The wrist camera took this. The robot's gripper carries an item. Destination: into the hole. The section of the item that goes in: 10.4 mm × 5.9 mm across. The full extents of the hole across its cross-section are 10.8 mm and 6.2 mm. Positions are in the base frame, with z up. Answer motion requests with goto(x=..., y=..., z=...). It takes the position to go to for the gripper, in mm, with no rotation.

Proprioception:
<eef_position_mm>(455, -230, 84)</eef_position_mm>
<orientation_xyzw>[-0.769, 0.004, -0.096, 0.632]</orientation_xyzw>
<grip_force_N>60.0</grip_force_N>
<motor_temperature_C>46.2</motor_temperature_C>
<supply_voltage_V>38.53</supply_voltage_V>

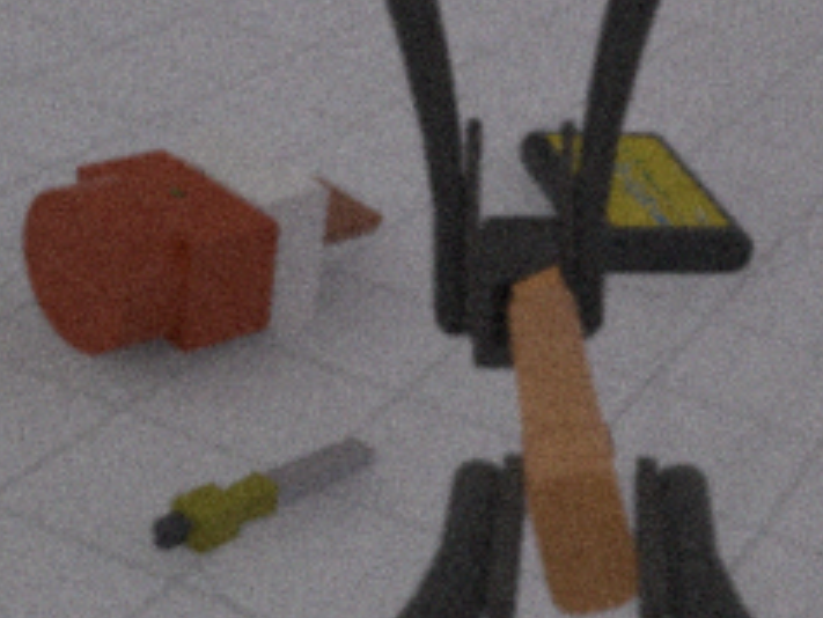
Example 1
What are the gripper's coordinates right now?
(455, -230, 84)

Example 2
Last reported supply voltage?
38.53 V
